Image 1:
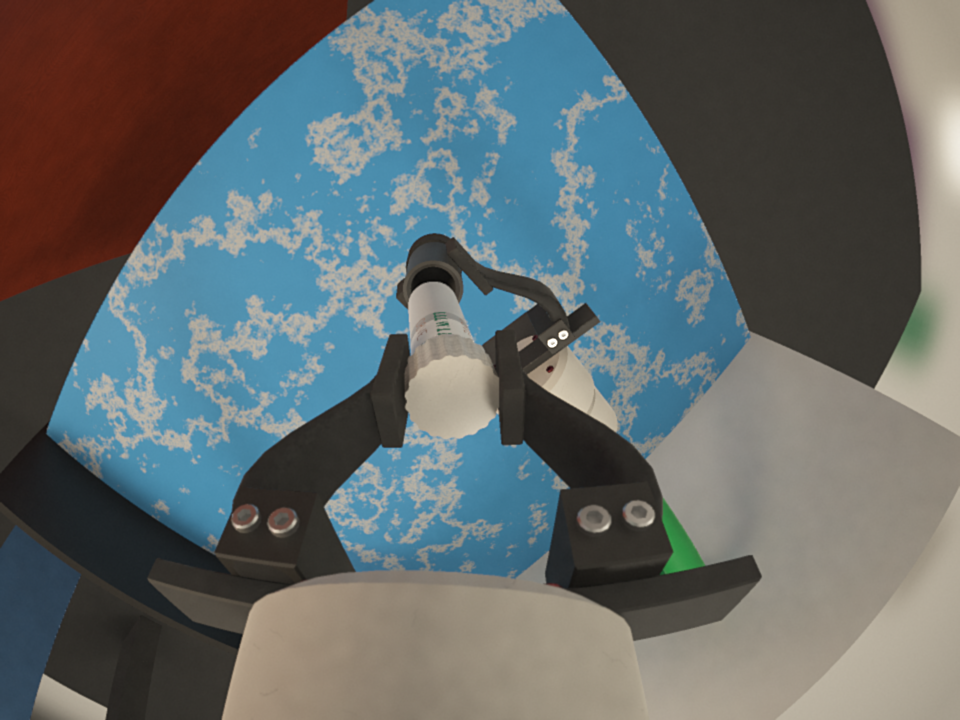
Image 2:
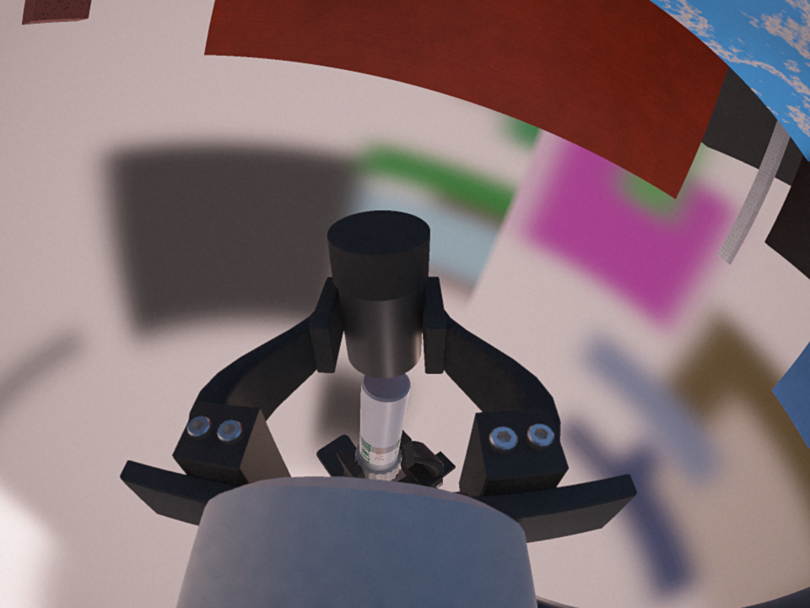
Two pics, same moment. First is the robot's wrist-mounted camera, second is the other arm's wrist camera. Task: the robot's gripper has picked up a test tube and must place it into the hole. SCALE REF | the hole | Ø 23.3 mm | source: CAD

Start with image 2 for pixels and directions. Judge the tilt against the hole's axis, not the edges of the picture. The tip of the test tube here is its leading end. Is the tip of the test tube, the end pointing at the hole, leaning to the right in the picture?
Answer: Yes
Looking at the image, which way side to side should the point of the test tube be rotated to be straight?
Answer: Left
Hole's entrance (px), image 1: (433, 289)
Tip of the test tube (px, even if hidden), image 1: (432, 304)
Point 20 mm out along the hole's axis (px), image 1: (432, 304)
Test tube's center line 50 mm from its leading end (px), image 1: (442, 350)
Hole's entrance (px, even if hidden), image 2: (384, 350)
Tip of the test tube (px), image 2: (386, 381)
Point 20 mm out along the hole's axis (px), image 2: (386, 381)
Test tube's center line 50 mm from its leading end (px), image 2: (380, 438)
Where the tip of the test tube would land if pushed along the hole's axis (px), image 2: (384, 350)
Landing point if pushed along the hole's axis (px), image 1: (433, 289)
